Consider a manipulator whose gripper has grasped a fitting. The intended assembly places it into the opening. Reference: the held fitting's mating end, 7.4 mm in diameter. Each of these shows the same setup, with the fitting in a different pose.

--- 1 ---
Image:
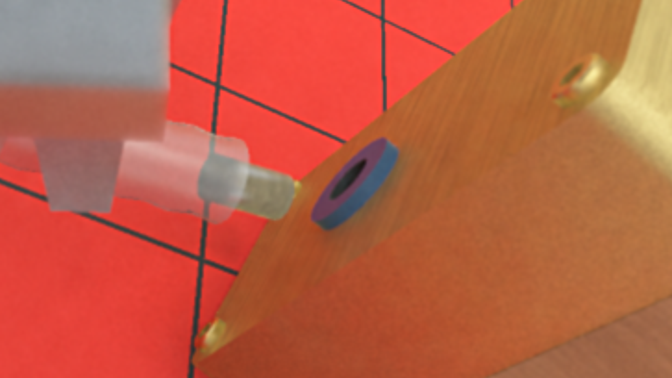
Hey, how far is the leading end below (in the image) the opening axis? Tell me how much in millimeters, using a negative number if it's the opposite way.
8.6

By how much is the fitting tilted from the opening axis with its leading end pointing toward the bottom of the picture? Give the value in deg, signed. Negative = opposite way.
-20

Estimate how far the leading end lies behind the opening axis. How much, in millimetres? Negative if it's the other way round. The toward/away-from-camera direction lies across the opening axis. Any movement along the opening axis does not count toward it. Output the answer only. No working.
-4.9

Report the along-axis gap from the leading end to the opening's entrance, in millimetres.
7.1

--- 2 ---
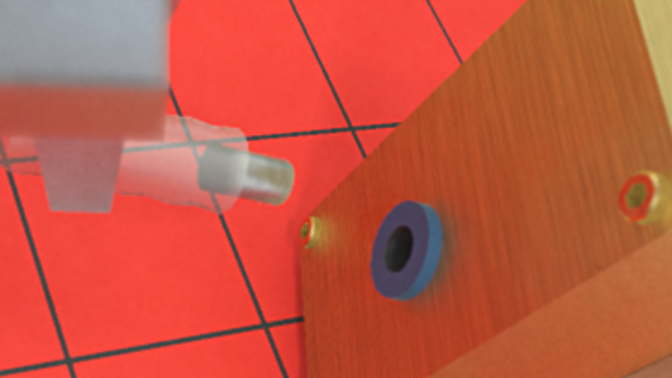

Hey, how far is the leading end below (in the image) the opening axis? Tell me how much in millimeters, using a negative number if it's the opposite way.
-5.9

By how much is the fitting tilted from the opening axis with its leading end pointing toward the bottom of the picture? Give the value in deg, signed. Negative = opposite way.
-2

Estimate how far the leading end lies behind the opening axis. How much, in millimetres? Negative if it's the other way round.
-8.6

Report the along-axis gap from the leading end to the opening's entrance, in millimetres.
27.7

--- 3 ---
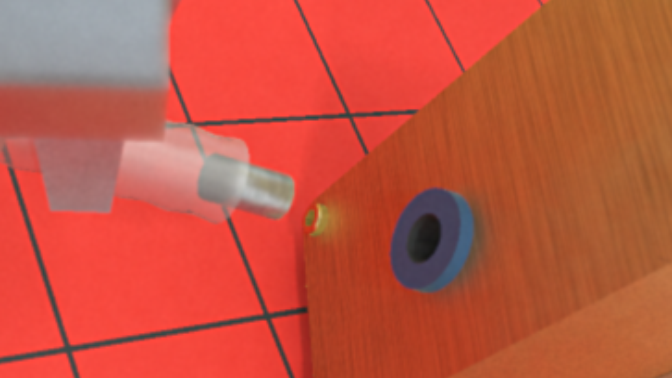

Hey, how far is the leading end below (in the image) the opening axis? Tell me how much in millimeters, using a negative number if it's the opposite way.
0.0

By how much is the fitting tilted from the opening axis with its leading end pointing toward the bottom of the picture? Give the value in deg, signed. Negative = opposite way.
0

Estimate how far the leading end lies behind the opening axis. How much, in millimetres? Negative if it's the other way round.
0.0

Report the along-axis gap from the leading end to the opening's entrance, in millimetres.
26.7

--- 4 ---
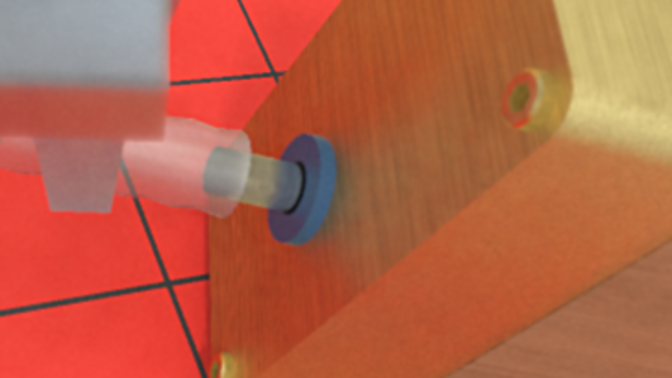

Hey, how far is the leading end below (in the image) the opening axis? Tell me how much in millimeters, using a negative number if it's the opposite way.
0.0

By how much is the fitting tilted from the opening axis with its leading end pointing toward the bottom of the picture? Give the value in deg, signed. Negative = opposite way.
0

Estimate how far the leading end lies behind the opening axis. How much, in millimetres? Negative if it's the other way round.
0.0

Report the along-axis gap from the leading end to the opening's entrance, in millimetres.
0.4

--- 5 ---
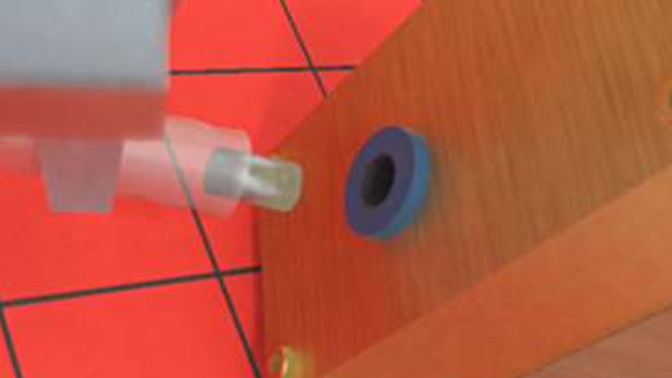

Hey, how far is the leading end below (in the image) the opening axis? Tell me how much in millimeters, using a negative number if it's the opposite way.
4.6

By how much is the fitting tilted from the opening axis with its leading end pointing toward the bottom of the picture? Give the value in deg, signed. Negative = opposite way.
-3

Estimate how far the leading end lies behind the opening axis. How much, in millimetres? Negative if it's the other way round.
5.2

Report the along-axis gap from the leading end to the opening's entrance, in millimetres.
10.5

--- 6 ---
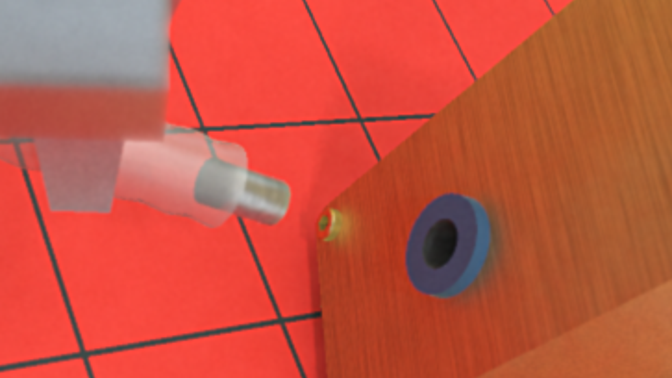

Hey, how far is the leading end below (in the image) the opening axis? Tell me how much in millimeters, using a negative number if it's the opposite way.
1.0

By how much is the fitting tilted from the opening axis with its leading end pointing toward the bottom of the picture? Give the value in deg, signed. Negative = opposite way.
2

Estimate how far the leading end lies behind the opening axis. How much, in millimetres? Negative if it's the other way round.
1.5

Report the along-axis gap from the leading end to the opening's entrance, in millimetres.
29.5

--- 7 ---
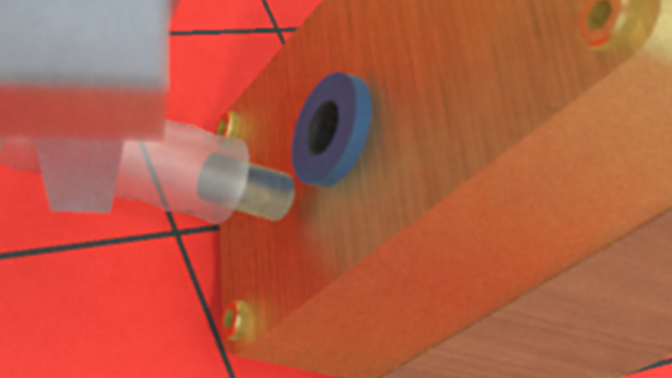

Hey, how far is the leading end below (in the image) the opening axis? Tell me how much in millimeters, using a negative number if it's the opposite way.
11.7

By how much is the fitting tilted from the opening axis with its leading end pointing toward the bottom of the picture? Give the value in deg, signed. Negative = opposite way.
1

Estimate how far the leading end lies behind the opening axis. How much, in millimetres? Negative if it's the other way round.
5.3

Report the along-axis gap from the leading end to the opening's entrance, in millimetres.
0.2

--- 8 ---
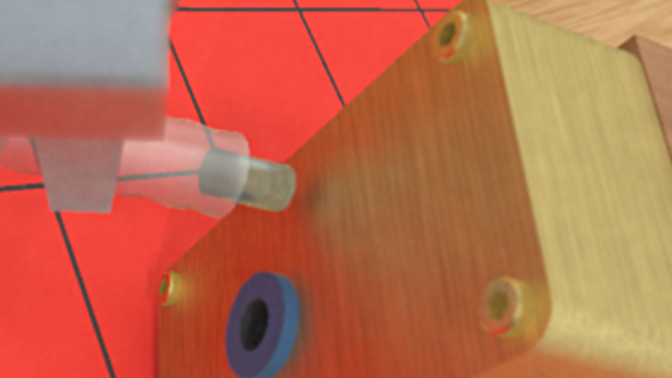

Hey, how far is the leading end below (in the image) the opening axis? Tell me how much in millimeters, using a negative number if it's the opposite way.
-21.5

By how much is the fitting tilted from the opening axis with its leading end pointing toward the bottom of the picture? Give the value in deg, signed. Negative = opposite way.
-2

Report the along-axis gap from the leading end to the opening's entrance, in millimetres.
0.5
